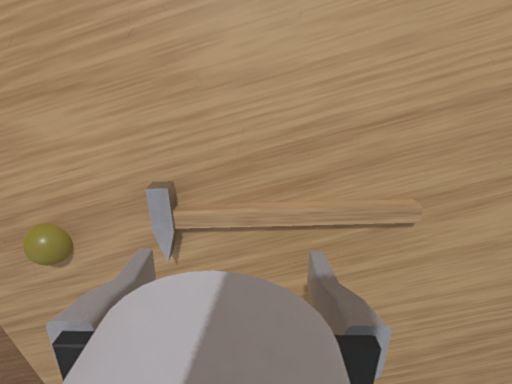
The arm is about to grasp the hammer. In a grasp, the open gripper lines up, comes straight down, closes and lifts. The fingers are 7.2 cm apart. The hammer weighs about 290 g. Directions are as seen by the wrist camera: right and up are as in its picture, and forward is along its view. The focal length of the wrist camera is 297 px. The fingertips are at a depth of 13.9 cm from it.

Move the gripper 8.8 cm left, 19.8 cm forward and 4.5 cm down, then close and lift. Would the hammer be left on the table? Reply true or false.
true

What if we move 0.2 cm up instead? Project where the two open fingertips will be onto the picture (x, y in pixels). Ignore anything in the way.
(154, 261) and (308, 263)

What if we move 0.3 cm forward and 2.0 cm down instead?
(156, 305) and (306, 307)

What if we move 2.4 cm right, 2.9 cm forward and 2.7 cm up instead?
(215, 204) and (342, 206)
